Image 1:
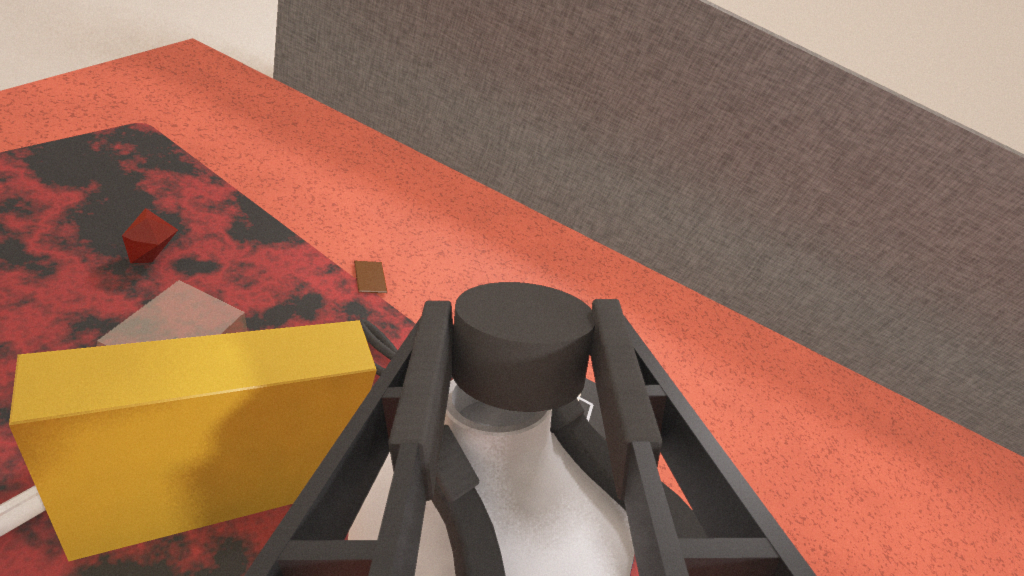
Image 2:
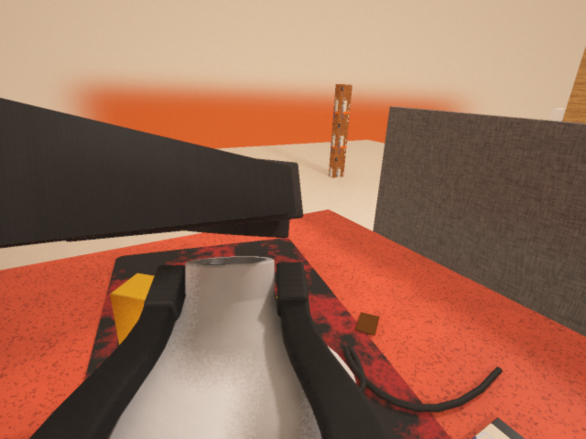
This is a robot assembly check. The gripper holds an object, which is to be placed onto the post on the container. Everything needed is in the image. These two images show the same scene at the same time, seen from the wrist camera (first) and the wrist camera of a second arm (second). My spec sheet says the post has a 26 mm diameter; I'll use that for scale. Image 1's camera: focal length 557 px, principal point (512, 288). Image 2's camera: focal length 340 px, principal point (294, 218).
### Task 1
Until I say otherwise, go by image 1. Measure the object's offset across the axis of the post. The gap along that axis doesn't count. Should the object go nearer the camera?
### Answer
No
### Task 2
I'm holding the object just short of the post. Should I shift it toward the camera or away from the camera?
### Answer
I should shift it away from the camera.
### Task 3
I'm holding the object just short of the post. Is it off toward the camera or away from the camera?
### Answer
It's off toward the camera.
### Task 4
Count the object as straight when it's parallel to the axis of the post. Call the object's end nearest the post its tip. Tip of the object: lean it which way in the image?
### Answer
Right
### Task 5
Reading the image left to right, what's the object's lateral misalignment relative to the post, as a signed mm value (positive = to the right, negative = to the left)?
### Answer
+4 mm
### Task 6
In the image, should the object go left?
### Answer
Yes
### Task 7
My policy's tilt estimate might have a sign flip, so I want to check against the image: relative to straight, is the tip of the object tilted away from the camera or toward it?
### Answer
The tip is tilted toward the camera.
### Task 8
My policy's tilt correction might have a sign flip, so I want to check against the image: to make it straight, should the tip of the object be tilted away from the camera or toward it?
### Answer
The tip should be tilted away from the camera.
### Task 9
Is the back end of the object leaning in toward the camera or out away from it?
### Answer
away
